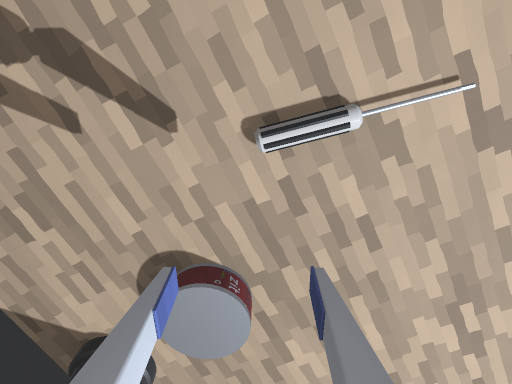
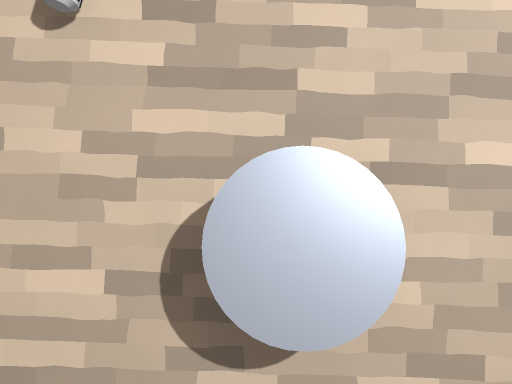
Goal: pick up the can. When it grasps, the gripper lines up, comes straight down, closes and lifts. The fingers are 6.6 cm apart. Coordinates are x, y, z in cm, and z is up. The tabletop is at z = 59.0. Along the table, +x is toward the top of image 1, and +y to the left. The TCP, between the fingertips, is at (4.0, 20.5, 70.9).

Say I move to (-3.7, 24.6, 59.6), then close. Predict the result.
A finger catches its edge, and pushes it aside.
